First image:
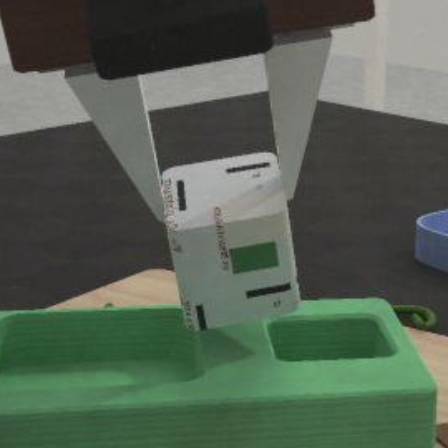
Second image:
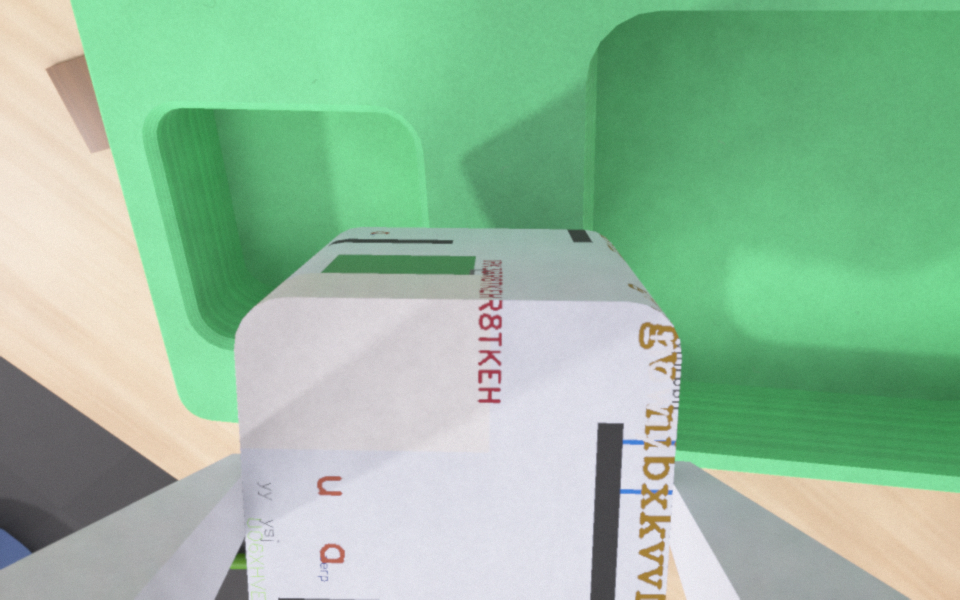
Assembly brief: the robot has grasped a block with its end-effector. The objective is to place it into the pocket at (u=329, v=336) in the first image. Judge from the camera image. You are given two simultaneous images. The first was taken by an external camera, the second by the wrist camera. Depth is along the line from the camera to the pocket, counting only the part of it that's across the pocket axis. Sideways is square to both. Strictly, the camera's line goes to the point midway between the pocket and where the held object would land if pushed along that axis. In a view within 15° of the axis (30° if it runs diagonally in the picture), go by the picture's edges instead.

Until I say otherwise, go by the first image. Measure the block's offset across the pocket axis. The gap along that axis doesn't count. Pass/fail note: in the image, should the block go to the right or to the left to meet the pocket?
To the right
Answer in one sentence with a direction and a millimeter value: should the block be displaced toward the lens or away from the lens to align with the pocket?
It should be displaced 9 mm toward the lens.
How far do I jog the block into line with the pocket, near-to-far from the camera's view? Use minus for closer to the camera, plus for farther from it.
-9 mm
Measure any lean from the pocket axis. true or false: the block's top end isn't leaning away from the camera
true
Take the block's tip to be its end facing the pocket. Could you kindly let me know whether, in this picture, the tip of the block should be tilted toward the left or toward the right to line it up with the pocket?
The tip should be tilted toward the left.
